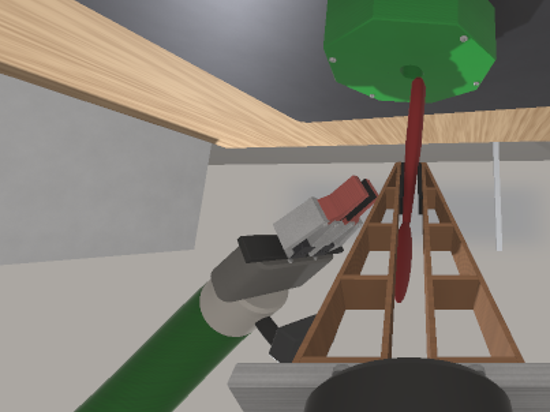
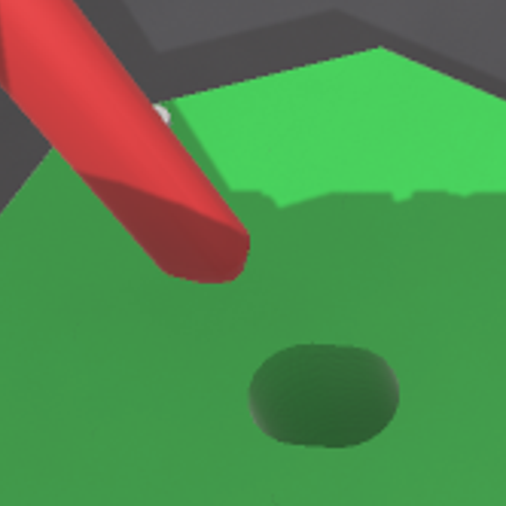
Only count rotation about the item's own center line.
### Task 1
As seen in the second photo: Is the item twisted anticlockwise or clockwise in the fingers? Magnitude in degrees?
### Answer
anticlockwise, 16°
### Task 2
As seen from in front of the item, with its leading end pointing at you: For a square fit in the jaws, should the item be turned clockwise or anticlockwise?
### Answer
anticlockwise
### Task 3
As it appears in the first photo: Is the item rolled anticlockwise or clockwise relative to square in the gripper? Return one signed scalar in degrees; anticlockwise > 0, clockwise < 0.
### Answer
16
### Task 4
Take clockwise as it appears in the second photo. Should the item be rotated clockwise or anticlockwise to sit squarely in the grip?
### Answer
clockwise
